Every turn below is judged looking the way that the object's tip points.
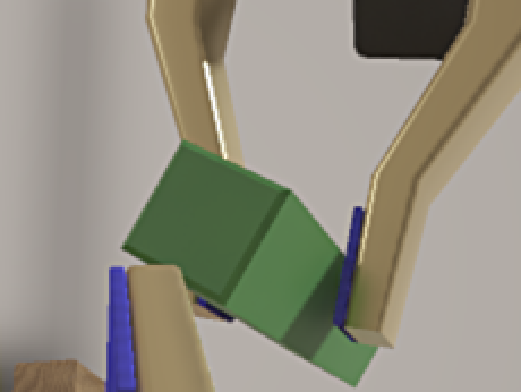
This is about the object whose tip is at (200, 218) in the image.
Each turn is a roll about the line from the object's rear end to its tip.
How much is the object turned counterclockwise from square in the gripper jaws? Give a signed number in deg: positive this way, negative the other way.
19.8
